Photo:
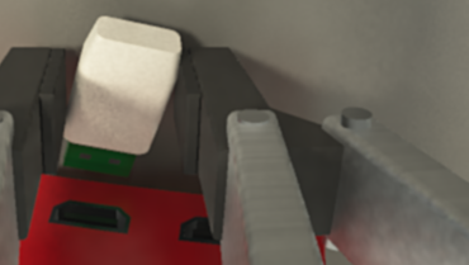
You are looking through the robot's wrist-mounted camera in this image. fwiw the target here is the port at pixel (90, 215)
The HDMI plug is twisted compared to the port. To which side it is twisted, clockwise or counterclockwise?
Counterclockwise
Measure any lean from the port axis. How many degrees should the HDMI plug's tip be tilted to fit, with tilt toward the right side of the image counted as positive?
13.8°
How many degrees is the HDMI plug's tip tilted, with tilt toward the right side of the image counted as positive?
-13.8°
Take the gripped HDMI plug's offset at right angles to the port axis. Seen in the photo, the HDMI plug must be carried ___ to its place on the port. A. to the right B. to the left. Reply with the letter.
B
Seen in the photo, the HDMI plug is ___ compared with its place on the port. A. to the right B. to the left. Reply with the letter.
A
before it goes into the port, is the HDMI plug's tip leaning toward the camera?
no
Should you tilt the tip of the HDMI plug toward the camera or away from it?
toward
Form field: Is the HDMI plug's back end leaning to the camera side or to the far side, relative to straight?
The back end leans 3.0° to the camera side.
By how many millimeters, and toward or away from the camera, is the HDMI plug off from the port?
10 mm away from the camera.
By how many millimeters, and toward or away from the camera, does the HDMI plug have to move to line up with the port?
10 mm toward the camera.
